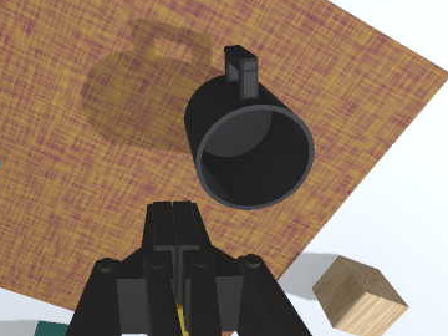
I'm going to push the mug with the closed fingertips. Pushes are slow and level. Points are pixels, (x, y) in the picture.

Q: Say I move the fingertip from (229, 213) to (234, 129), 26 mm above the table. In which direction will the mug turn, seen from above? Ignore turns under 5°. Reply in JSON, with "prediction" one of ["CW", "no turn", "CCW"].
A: {"prediction": "no turn"}
